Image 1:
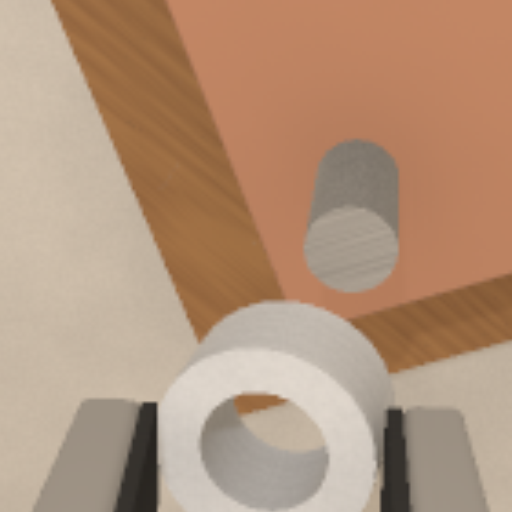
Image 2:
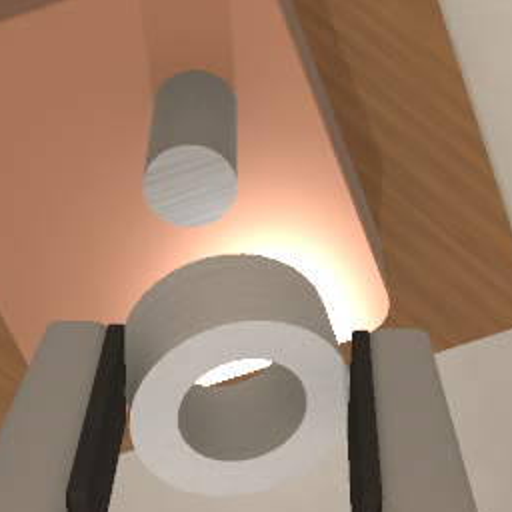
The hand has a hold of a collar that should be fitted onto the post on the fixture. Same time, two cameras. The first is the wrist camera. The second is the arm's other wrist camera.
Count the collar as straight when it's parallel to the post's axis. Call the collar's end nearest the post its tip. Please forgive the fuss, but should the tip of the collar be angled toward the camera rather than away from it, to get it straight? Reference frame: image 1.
Yes
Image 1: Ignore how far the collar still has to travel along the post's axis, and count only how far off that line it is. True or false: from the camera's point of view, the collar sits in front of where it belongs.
False
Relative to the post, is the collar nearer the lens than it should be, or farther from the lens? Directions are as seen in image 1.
Farther
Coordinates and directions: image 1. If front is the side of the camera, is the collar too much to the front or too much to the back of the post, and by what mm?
Too much to the back, 1.1 mm.
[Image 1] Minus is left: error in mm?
-5.2 mm
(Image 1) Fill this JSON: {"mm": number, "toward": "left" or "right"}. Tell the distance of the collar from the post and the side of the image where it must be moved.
{"mm": 5.2, "toward": "right"}
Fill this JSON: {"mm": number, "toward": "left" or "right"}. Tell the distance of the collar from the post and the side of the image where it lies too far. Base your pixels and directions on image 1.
{"mm": 5.2, "toward": "left"}
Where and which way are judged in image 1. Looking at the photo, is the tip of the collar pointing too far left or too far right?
It's pointing too far right.
